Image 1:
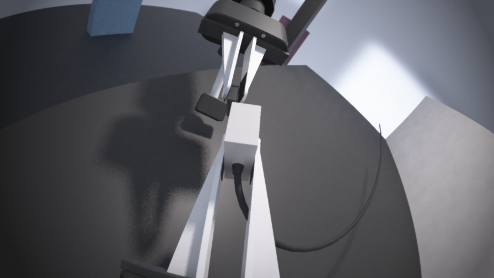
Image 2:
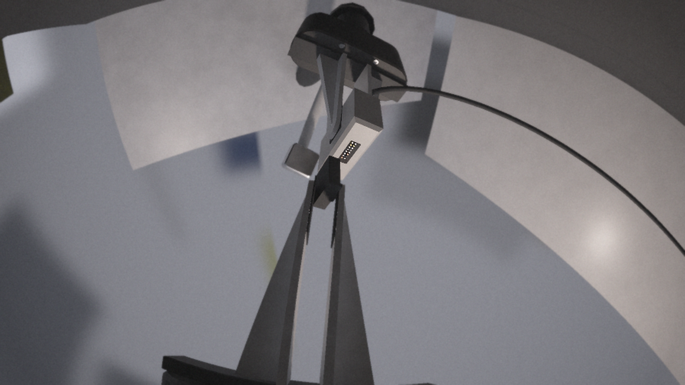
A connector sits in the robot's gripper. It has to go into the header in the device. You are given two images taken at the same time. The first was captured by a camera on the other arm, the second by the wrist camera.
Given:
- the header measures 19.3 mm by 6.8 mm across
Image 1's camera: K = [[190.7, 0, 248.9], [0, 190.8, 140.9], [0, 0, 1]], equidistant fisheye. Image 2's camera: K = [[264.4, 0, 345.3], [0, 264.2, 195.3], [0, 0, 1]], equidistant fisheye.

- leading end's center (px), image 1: (230,108)
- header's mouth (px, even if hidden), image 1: (243,127)
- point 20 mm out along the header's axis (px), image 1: (245,108)
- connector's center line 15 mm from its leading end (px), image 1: (233,97)
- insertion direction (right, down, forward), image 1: [-0.09, 0.82, -0.56]
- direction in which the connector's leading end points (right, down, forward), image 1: [-0.11, 0.78, -0.62]
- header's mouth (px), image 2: (348,152)
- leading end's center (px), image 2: (327,168)
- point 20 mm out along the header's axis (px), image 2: (348,178)
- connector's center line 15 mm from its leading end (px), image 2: (326,189)
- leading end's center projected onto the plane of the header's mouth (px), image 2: (329,146)
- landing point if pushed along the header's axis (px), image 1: (227,124)

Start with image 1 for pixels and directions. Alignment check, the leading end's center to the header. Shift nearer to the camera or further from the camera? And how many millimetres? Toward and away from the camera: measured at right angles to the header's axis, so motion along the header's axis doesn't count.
further, 0.4 mm

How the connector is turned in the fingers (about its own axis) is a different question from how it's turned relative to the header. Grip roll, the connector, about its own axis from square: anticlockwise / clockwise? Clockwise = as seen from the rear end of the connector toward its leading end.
clockwise

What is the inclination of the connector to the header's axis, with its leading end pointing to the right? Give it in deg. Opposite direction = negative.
-1.6

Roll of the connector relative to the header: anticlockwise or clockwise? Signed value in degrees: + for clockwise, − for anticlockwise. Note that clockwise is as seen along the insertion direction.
1.3

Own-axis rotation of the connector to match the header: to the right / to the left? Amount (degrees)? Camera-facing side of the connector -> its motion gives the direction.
right, 1.3°

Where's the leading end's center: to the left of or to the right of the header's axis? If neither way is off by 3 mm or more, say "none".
left

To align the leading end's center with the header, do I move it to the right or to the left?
right
